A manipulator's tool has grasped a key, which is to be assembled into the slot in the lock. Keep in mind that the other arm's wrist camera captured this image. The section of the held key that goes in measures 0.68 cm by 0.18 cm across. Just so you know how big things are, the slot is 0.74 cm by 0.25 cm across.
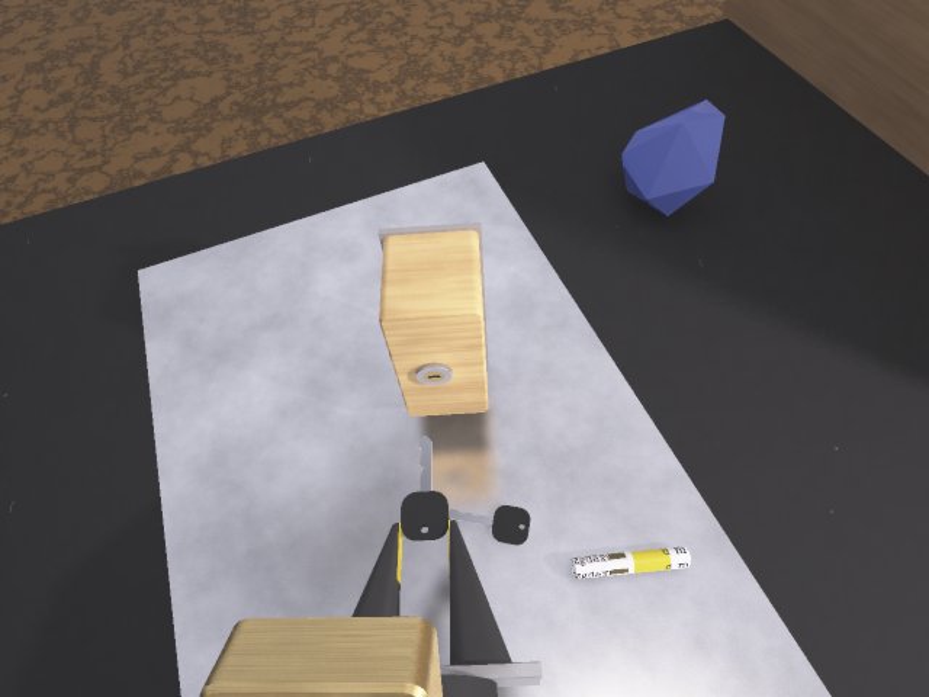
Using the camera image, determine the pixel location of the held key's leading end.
(425, 436)
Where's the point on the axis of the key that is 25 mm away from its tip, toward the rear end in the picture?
(425, 479)
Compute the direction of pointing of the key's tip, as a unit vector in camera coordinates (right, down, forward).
[-0.03, -0.84, 0.55]
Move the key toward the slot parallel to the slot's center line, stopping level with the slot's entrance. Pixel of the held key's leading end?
(425, 371)
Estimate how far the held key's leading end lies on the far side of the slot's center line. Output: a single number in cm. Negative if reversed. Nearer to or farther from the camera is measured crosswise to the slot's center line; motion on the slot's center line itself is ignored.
-0.56
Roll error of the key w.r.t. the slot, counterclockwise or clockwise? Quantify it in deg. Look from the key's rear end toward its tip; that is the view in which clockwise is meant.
Hard to tell from this view: probably between 46° clockwise and 9° counterclockwise. A closer look or another angle would help.
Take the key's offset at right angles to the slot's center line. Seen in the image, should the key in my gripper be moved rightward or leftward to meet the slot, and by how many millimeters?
Rightward, 5.1 mm
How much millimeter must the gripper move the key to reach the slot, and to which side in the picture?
5.1 mm to the right
